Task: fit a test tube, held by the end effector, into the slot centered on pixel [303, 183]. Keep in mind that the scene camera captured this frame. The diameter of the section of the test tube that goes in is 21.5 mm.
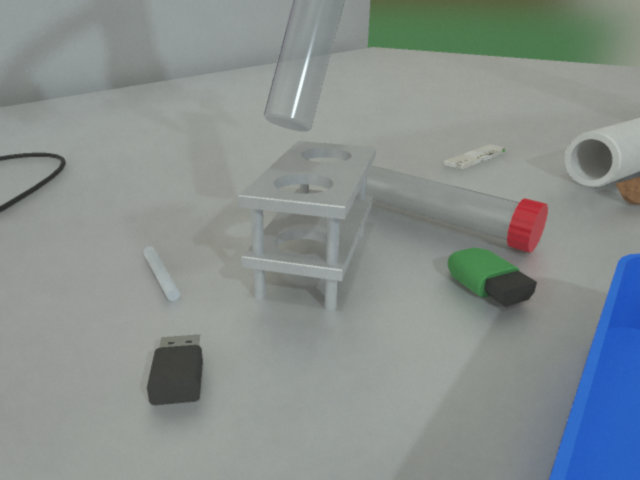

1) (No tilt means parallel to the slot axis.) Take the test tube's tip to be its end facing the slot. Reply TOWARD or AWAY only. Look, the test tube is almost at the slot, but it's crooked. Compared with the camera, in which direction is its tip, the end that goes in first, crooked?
TOWARD
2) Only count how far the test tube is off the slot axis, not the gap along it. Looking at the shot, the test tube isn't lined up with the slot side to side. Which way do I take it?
Right
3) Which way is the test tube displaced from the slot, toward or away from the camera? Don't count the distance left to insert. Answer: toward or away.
away
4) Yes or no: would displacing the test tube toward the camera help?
Yes
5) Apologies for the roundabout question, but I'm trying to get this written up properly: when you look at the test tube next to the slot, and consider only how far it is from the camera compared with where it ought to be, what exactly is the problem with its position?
It's too far from the camera
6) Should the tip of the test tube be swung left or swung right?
It should be swung right.
